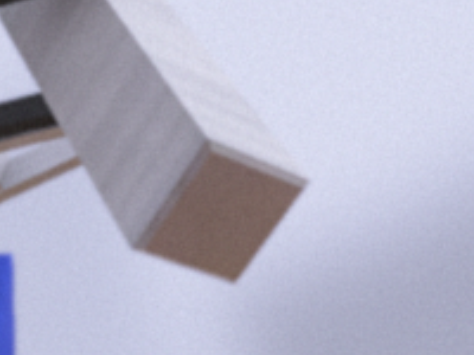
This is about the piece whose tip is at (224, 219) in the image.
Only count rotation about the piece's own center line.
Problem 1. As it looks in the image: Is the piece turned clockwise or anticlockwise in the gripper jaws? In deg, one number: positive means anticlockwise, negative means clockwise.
30

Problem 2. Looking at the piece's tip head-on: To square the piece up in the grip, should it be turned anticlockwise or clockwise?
Clockwise

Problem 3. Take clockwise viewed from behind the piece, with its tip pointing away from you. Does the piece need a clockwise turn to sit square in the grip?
No
